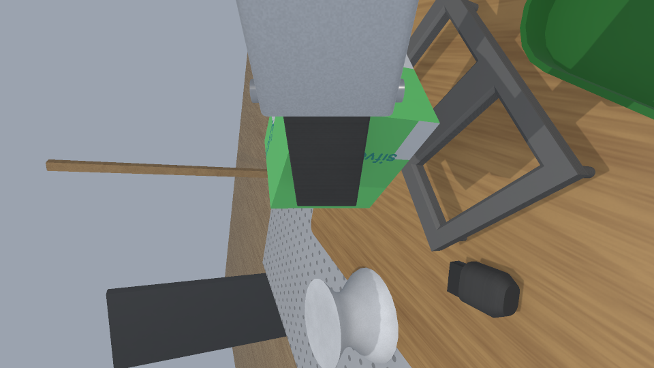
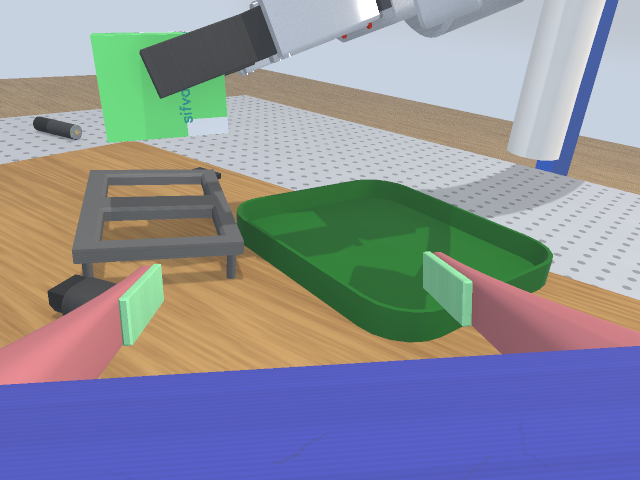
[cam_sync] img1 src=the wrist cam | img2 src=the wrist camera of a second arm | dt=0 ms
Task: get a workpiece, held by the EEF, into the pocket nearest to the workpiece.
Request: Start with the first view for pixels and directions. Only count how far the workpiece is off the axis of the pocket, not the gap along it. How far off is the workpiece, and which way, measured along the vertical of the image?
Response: 9.5 mm toward the top
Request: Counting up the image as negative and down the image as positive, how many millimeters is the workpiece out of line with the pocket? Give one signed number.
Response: -9.5 mm
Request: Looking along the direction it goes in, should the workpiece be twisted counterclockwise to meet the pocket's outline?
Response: No.
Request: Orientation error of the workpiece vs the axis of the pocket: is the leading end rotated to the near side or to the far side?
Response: near side
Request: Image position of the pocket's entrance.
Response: [462, 164]
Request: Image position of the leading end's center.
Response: [385, 137]
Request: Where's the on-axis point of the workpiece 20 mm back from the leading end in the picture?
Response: [345, 134]
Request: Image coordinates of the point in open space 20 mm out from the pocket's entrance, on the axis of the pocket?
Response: [433, 162]
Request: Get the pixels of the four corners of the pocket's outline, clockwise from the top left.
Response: [413, 164], [492, 91], [537, 164], [437, 225]
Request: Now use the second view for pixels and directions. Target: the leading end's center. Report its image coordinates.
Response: [166, 130]
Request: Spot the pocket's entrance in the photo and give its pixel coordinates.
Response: [160, 221]
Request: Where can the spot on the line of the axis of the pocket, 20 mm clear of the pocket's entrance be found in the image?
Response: [159, 186]
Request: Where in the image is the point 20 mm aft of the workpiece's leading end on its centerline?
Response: [161, 92]
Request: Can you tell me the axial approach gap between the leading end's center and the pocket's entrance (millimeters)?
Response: 48.8
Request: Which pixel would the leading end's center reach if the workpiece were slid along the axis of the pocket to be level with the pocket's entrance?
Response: [169, 215]
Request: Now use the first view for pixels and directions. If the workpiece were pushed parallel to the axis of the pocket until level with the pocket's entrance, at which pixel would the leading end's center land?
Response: [463, 146]
